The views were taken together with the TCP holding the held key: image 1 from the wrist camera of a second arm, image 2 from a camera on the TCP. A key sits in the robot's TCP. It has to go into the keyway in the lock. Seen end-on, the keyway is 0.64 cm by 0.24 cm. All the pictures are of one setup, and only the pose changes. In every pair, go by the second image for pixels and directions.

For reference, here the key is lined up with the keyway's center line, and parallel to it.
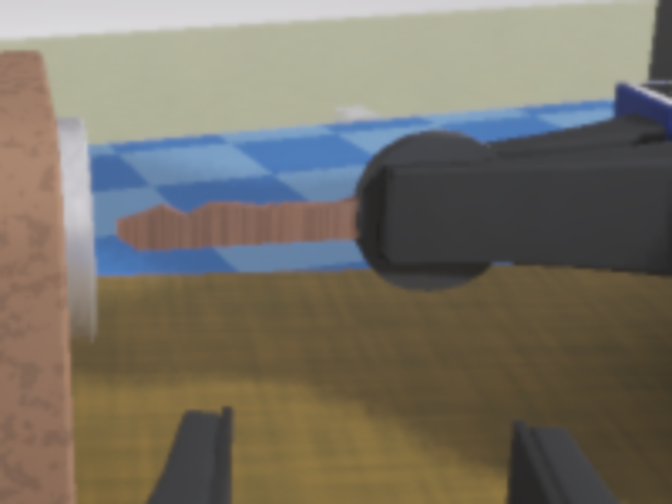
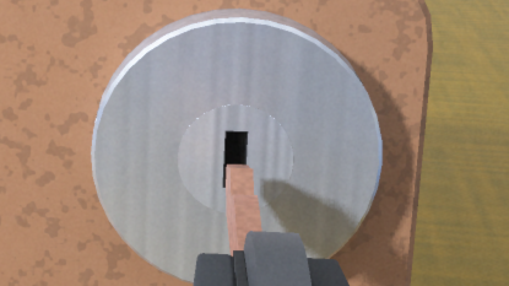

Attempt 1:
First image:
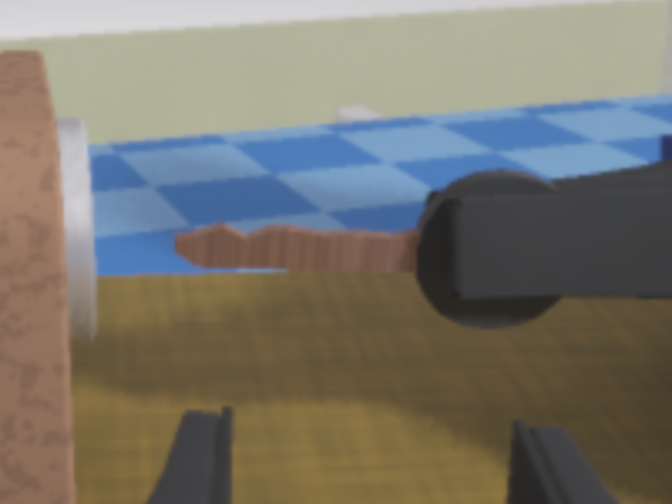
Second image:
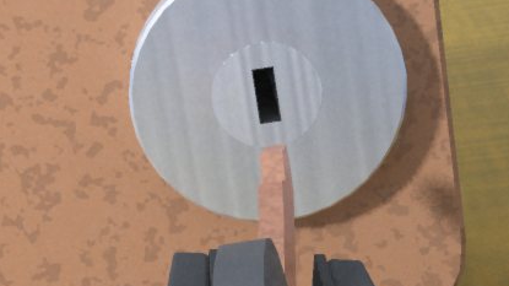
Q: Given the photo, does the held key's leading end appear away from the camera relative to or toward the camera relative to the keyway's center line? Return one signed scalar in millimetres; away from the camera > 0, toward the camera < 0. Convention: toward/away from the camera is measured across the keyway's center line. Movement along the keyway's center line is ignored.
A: 2.6
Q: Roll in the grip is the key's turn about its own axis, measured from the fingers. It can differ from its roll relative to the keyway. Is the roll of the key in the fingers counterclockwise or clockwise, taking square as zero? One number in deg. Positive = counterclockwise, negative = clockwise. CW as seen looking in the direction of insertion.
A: 14.7
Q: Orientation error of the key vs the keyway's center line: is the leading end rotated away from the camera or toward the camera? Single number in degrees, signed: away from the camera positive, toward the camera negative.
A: -2.2
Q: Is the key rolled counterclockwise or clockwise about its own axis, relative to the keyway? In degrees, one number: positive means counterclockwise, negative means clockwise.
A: 3.2
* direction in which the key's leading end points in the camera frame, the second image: [0.17, -0.32, 0.93]
